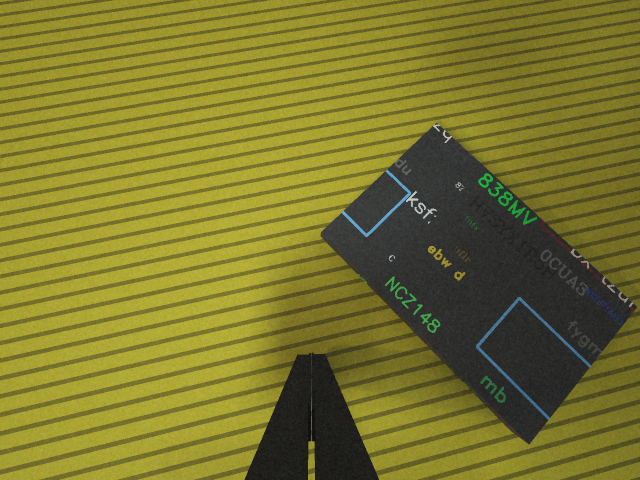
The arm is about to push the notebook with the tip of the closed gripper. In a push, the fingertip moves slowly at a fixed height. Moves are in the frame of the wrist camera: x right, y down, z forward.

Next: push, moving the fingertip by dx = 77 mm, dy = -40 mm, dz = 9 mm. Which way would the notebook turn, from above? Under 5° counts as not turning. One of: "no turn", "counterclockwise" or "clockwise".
no turn

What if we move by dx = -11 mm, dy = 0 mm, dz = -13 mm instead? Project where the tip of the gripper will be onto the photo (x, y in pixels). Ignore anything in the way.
(285, 381)
